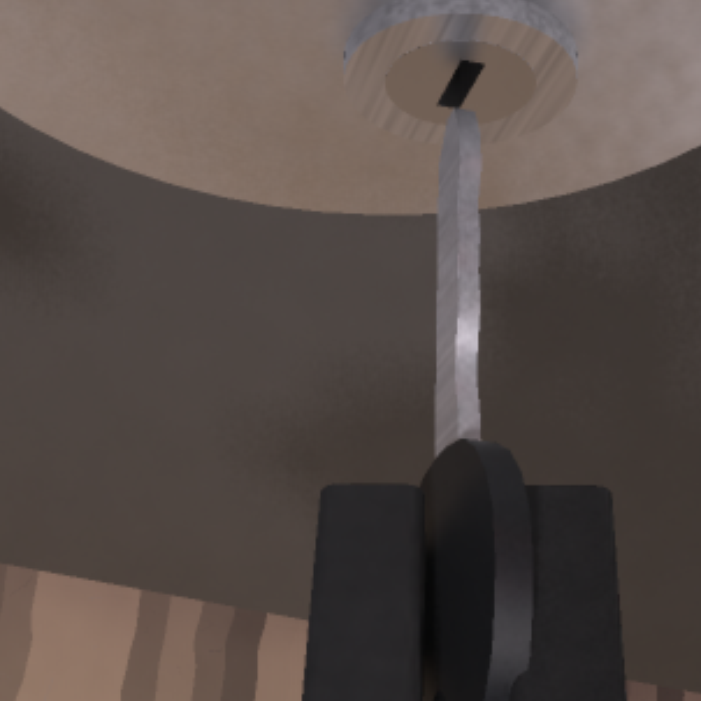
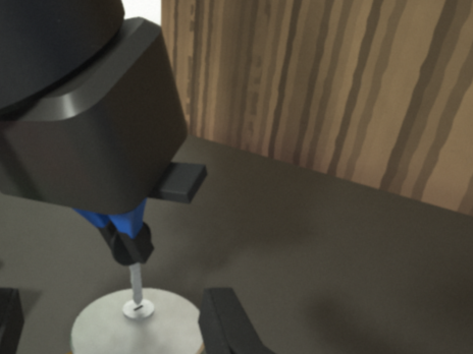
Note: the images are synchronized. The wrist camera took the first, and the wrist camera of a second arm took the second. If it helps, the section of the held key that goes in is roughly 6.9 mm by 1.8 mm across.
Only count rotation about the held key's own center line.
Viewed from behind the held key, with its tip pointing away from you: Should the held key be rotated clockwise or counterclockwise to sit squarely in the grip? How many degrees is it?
Counterclockwise, 18°

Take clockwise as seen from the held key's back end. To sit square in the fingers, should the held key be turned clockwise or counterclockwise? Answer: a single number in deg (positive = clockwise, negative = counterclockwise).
-18

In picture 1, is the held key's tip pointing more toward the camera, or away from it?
Away

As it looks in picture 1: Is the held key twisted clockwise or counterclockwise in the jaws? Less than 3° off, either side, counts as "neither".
Clockwise

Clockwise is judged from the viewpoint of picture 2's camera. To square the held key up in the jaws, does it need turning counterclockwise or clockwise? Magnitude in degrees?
Counterclockwise, 18°
